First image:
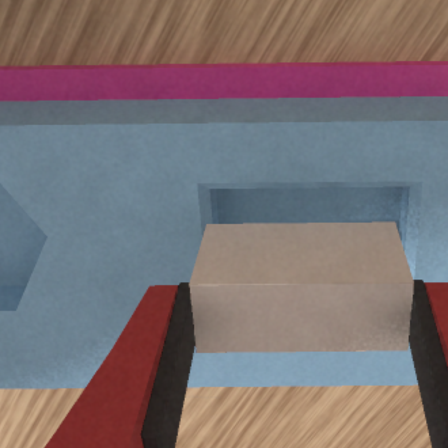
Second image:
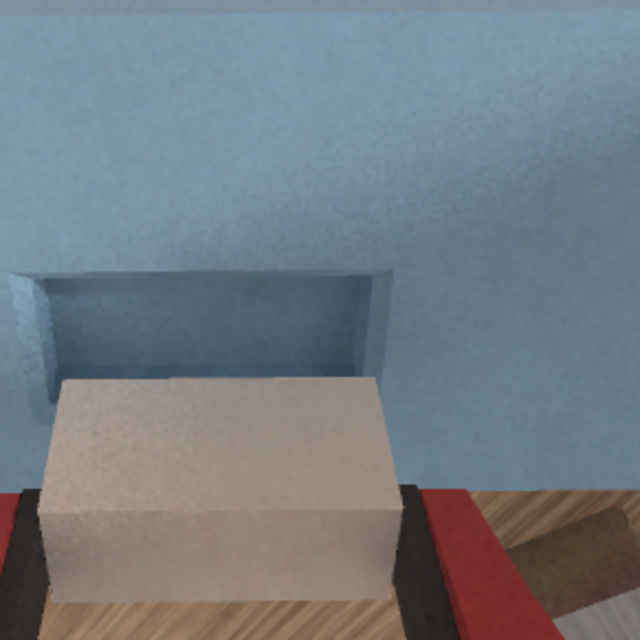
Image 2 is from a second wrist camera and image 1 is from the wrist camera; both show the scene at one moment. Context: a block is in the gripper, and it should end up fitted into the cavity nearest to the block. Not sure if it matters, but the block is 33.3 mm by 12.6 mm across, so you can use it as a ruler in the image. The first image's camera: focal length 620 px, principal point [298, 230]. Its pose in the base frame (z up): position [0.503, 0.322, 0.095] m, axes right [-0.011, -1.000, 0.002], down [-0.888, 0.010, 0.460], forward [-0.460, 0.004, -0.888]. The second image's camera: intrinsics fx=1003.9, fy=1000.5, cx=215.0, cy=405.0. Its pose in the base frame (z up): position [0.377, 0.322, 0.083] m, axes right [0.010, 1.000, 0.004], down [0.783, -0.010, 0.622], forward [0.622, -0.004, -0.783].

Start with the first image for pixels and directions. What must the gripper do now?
It's lined up and straight, so slide it straight in.
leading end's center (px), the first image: [301, 253]
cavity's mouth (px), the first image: [310, 234]
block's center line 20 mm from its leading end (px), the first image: [301, 318]
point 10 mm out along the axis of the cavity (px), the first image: [310, 259]
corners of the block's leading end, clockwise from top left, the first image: [206, 223], [395, 221], [390, 282], [212, 284]
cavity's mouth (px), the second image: [203, 352]
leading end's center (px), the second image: [219, 423]
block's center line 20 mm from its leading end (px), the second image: [220, 556]
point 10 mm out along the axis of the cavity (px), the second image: [202, 405]
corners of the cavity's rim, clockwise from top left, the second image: [28, 288], [375, 284], [362, 410], [47, 414]
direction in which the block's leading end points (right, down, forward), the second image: [0.00, -0.62, 0.78]
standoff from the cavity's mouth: 1.1 cm
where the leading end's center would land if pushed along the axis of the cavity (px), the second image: [218, 364]
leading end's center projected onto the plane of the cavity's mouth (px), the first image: [300, 226]
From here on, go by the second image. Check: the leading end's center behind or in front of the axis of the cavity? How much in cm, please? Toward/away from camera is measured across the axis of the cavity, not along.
behind, 0.2 cm
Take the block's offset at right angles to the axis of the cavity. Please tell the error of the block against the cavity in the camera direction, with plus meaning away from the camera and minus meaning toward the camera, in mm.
+2 mm
